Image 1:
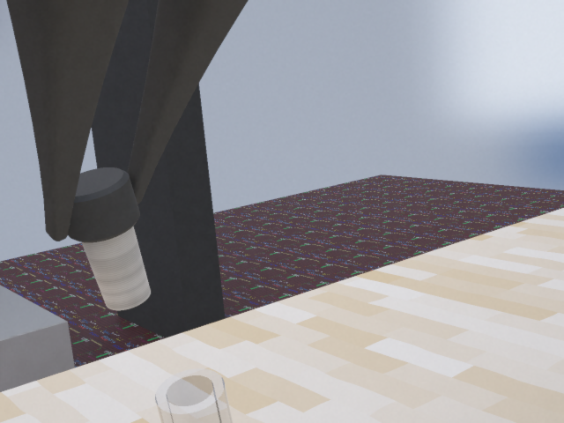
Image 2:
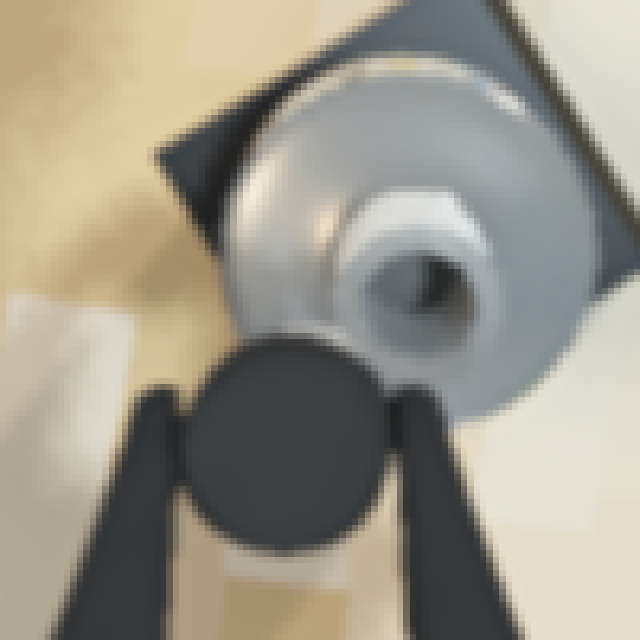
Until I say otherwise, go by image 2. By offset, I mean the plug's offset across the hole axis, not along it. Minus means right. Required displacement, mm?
-11 mm
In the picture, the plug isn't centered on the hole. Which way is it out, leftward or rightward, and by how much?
Leftward, 11 mm
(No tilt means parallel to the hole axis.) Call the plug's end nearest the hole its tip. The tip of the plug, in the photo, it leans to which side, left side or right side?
right
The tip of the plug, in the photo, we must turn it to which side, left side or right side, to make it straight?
left
